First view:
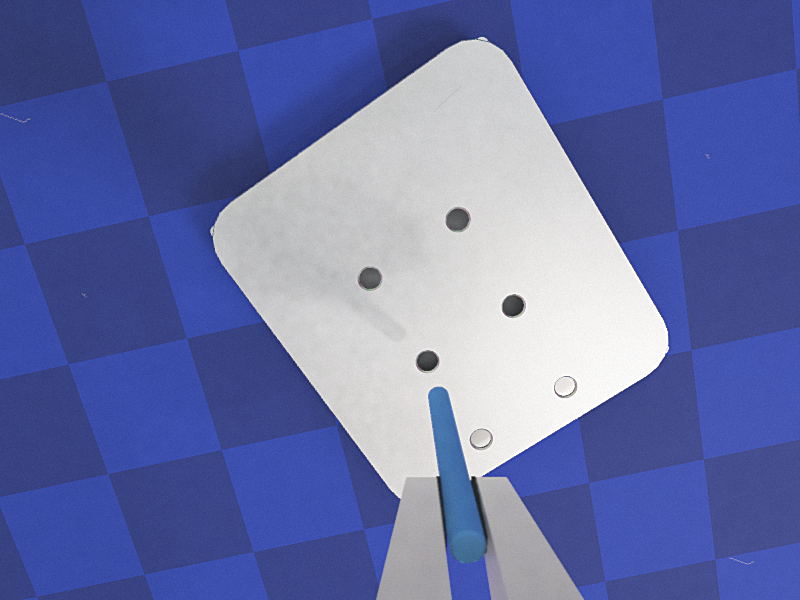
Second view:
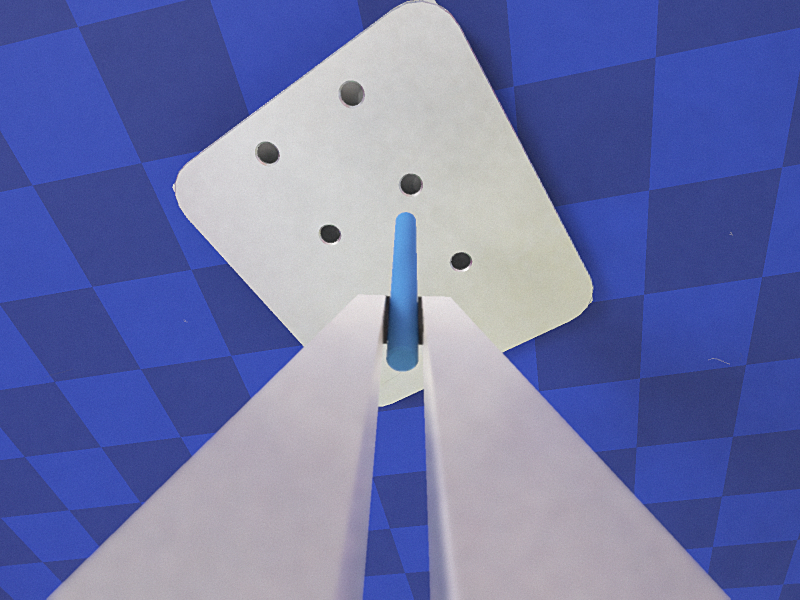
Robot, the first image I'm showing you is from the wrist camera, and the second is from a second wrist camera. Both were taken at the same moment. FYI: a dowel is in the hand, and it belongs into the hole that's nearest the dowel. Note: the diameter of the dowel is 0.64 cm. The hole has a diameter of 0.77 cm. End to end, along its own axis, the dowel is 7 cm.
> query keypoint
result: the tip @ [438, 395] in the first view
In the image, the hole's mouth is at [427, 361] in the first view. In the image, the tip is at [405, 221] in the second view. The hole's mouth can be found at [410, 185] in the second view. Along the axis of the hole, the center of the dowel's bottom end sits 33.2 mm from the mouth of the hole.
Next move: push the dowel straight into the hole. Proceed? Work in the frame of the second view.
No. Shift the dowel 1.1 mm right. Then slide it straight in.
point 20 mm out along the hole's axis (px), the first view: [431, 380]
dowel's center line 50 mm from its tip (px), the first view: [455, 486]
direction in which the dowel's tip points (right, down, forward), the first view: [0.00, -0.19, 0.98]
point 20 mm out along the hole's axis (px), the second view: [410, 205]
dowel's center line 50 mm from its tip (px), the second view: [403, 307]
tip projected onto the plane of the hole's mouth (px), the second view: [407, 185]
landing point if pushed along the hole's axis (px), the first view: [430, 361]
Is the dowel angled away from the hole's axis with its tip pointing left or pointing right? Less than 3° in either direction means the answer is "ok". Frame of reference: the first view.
ok
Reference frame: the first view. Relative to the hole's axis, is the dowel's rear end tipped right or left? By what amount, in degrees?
left, 0.7°
